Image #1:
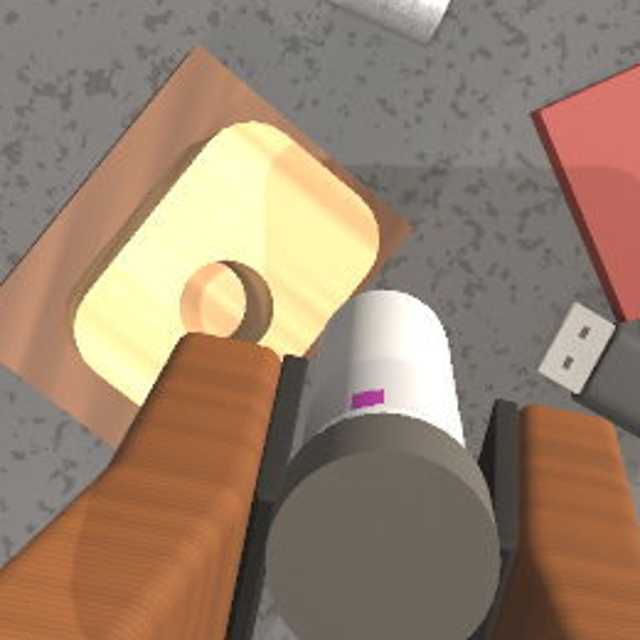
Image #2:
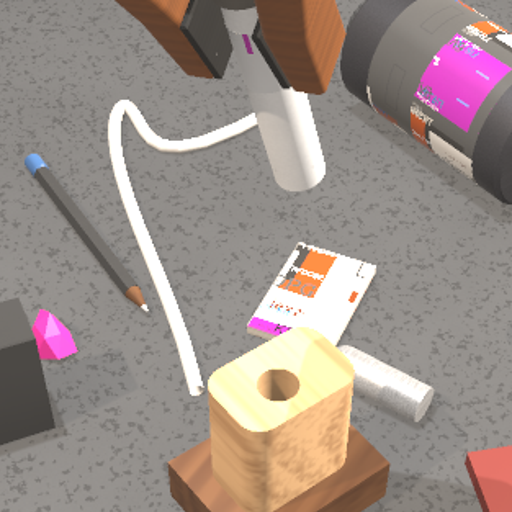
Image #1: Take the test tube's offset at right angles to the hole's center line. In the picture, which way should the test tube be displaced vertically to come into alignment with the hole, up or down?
Up

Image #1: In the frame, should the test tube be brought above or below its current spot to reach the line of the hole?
Above

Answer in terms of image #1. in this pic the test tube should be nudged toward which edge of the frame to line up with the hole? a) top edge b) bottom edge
a

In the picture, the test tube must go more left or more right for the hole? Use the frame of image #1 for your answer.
More left

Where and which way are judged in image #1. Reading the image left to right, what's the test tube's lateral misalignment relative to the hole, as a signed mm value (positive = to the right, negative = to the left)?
+4.8 mm

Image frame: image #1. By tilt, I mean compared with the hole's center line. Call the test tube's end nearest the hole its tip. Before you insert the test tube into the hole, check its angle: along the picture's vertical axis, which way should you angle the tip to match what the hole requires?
Down

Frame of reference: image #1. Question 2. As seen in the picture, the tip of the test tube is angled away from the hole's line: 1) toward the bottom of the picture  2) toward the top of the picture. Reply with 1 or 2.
2

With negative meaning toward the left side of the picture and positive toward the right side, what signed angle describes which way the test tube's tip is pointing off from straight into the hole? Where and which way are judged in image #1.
+12°
